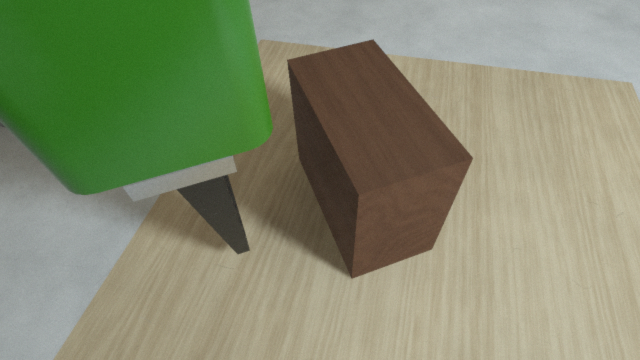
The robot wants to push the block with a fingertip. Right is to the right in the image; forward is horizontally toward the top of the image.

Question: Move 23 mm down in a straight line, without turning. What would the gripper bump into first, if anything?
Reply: The table
